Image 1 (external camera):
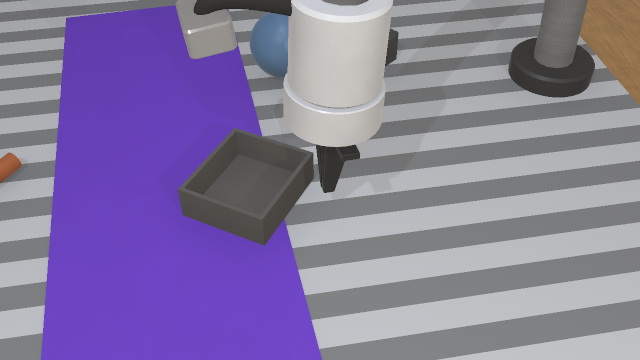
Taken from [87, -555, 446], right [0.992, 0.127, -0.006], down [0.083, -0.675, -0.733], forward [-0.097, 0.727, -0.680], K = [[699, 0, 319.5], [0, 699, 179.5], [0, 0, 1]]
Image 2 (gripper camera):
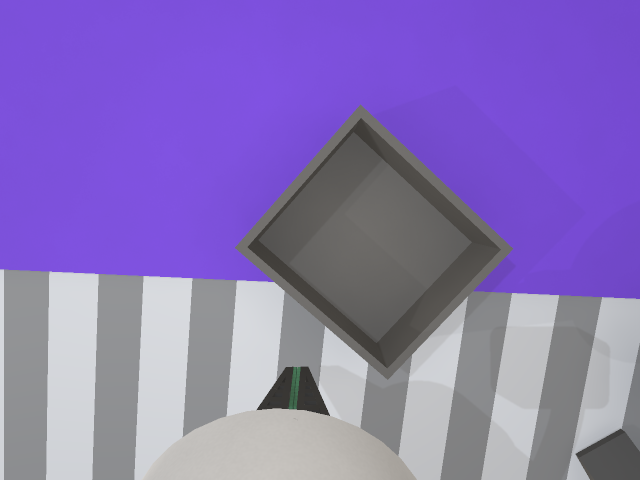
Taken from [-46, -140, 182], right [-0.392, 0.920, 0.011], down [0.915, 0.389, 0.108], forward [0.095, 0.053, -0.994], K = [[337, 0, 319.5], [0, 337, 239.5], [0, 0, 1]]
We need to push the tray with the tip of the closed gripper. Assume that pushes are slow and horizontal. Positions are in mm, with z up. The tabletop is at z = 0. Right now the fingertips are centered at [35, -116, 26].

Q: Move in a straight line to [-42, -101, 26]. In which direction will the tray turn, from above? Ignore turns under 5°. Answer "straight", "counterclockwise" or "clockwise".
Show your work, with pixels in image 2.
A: The push goes from [297, 375] to [390, 244].
In image 2, it goes mostly up.
The center of mass is at [367, 243]. Projected to the push's height, it's at [372, 246].
The push's line passes right of the center of mass.
Pushing up, right of the center of mass, turns it counterclockwise.
Answer: counterclockwise
